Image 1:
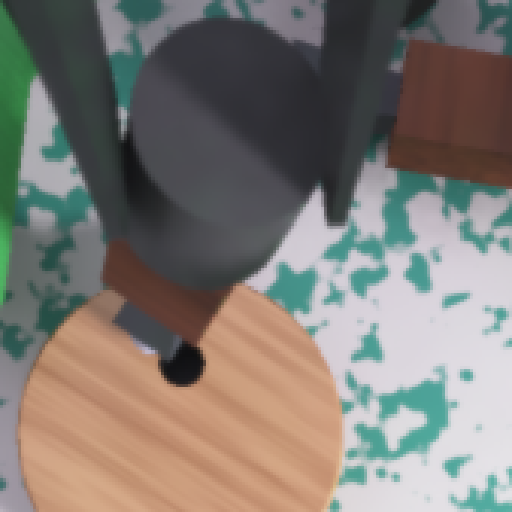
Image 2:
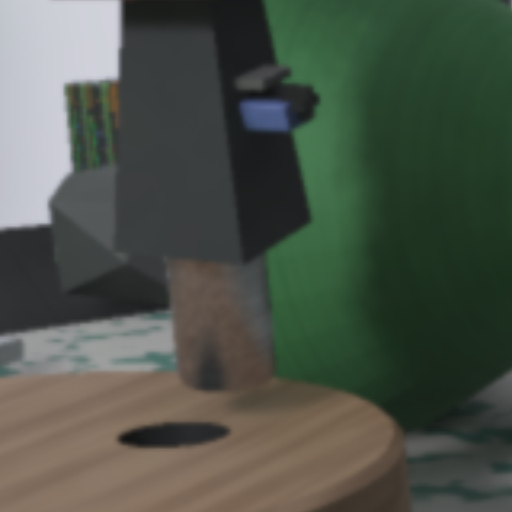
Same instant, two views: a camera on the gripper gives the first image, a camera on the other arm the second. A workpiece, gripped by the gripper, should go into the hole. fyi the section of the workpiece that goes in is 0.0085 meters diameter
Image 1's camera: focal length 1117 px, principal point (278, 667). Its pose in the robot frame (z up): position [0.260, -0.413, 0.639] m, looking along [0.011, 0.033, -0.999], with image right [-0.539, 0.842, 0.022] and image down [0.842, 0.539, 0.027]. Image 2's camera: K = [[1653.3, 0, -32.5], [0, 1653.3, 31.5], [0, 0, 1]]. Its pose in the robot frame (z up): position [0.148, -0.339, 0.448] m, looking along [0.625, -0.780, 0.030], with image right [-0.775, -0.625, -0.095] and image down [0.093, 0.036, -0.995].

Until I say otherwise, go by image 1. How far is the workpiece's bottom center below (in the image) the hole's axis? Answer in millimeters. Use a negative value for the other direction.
-5.0
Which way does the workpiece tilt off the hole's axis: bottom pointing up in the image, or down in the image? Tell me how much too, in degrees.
0°
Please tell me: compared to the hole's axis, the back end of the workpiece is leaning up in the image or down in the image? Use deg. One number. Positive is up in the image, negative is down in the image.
0
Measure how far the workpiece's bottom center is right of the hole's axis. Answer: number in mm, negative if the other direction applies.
-5.6
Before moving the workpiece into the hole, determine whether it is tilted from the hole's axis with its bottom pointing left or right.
Left
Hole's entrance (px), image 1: (181, 363)
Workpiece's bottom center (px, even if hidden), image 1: (151, 332)
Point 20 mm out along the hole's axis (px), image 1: (174, 335)
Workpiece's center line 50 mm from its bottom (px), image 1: (185, 244)
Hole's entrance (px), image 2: (173, 434)
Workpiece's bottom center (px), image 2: (227, 374)
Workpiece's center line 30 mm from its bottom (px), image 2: (194, 29)
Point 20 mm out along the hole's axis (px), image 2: (149, 191)
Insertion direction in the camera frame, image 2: [0.10, 0.99, -0.03]
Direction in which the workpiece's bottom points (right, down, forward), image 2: [0.12, 0.98, 0.16]
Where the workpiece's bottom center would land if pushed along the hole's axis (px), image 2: (231, 415)
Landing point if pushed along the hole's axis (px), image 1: (152, 337)
